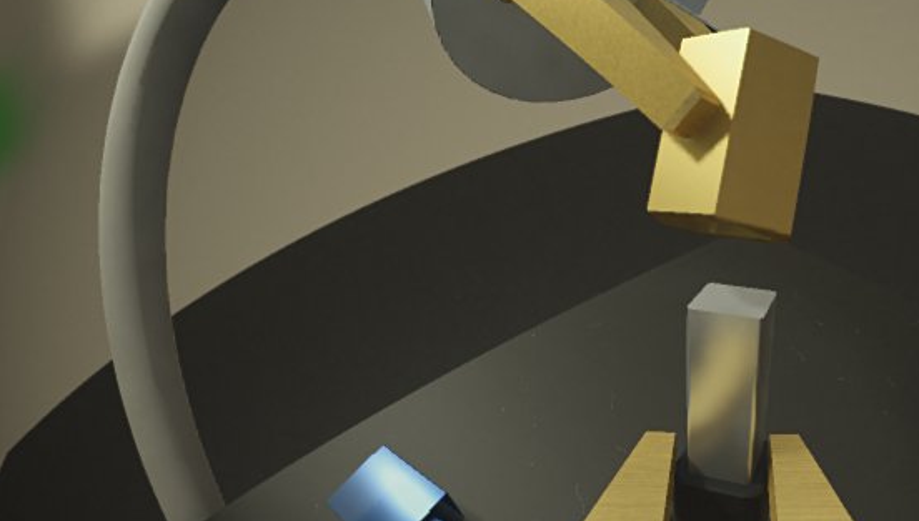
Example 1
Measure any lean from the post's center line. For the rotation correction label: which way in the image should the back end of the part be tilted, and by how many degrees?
Left, 8.2°
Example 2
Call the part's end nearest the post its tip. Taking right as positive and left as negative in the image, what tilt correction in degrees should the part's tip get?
8.2°
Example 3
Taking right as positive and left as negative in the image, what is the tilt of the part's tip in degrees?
-8.2°
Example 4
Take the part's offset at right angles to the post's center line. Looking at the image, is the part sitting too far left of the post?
Yes
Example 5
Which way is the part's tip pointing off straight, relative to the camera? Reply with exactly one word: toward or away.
toward
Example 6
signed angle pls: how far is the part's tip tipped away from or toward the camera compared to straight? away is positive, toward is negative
-21.4°
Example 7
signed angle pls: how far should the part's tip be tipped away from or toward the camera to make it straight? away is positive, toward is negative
+21.4°
